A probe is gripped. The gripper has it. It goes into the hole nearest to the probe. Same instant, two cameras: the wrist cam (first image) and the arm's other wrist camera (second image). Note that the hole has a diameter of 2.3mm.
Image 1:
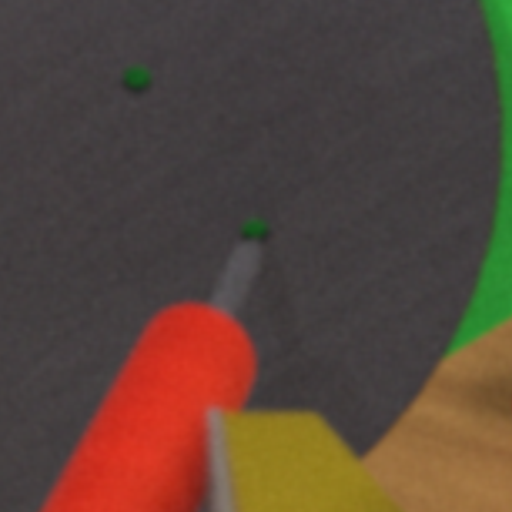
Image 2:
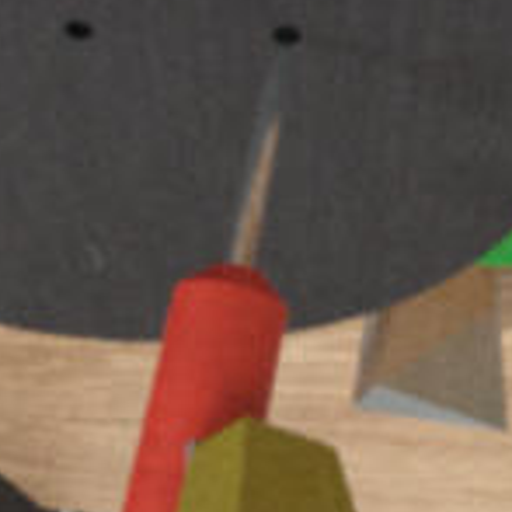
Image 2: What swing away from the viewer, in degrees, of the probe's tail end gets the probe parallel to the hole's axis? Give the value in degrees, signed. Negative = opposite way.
-11

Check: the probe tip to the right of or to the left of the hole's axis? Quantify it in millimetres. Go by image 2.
0.0 mm

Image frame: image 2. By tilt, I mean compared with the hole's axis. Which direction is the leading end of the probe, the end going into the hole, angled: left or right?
right

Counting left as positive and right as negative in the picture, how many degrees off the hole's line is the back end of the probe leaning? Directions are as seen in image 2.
8°
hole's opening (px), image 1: (255, 232)
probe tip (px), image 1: (256, 239)
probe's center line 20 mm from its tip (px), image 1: (198, 357)
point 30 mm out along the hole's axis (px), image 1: (274, 438)
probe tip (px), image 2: (286, 47)
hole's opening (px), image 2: (286, 35)
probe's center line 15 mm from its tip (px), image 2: (246, 231)
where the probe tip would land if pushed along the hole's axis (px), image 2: (287, 35)
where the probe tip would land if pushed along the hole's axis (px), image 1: (255, 232)
